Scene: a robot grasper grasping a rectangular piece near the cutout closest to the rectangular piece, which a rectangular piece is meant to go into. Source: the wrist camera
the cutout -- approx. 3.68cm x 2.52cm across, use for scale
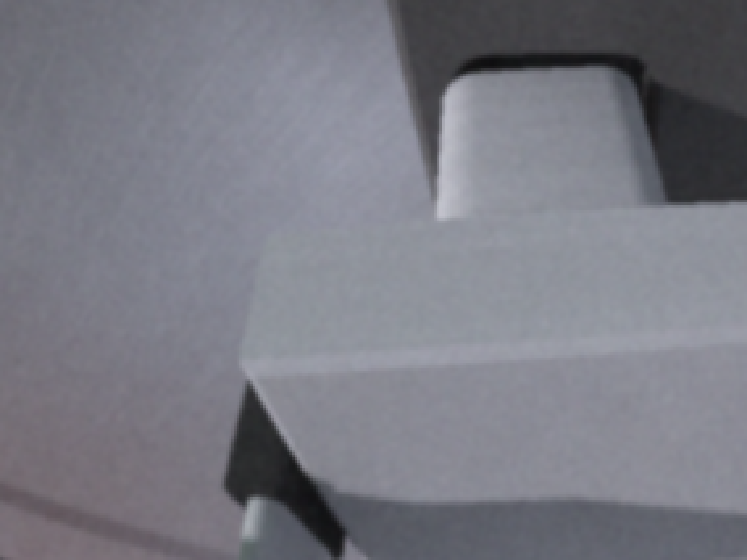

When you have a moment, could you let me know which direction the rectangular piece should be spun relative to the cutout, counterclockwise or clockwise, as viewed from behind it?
Counterclockwise

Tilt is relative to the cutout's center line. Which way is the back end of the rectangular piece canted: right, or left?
It's canted right.

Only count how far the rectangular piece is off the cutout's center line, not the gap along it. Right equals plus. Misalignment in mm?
-2.4 mm

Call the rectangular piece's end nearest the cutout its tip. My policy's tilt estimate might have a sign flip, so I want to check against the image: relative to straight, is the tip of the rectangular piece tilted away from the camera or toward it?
The tip is tilted away from the camera.

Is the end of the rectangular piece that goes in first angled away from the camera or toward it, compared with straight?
away

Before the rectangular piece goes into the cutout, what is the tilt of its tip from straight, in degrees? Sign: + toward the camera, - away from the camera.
-6.8°
